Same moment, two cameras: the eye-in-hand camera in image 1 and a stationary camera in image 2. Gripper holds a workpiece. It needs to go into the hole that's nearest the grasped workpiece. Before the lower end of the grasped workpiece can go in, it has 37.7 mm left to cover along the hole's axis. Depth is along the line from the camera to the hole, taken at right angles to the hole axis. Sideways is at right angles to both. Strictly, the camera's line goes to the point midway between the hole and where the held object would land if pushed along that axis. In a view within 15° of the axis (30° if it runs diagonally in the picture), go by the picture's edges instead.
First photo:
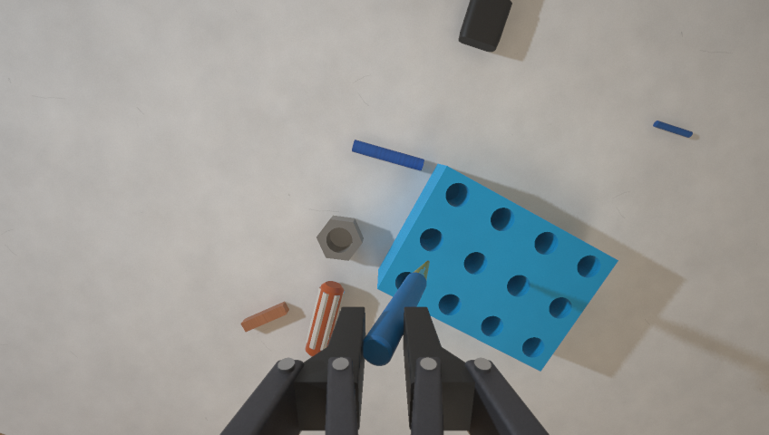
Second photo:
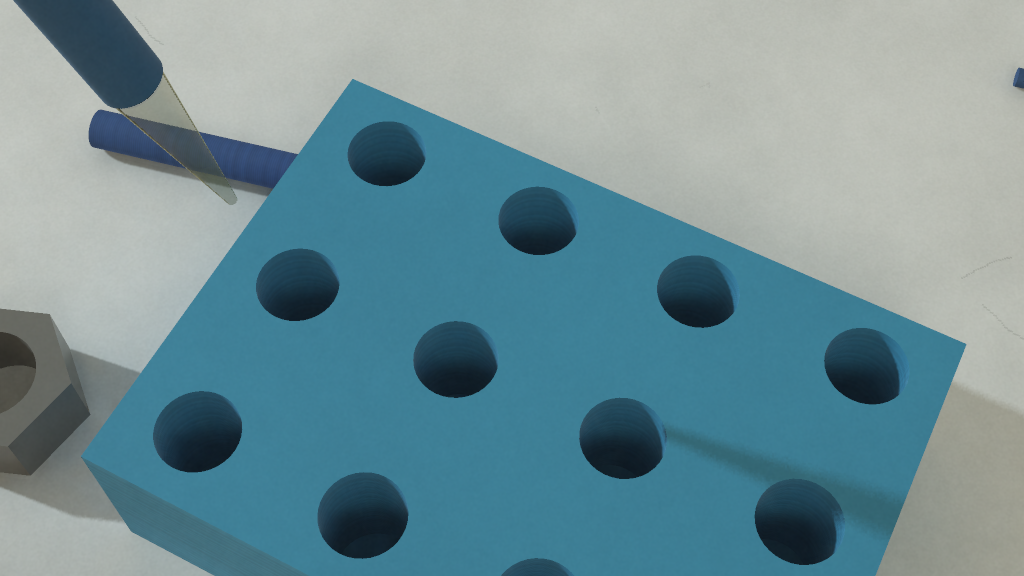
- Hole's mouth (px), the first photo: (431, 240)
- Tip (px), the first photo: (428, 261)
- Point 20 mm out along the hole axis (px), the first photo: (435, 247)
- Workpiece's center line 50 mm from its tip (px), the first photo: (409, 293)
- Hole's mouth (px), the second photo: (297, 284)
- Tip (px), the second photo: (232, 200)
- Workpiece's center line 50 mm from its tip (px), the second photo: (83, 23)
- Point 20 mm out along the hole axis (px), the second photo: (285, 233)
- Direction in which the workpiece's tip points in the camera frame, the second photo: [0.27, 0.47, 0.84]
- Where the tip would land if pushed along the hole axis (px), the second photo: (262, 301)
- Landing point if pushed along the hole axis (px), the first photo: (421, 245)

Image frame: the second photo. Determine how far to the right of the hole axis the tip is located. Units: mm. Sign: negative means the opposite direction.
-7.8

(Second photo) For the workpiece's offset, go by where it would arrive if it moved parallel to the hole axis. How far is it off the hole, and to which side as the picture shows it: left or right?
7.8 mm to the left

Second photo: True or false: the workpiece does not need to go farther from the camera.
False

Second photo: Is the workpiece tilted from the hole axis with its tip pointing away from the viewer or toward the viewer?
Toward

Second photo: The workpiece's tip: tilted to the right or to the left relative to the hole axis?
Right

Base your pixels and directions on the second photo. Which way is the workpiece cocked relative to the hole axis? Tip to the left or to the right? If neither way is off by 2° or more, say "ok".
Right

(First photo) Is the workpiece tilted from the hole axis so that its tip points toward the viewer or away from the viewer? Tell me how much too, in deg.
Away, 8°

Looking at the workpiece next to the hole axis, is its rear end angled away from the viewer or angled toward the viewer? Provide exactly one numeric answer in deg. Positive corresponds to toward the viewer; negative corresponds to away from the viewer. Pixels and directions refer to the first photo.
8

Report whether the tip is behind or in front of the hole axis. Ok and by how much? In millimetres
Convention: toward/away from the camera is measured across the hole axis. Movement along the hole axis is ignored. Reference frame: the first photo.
Behind, 0.6 mm
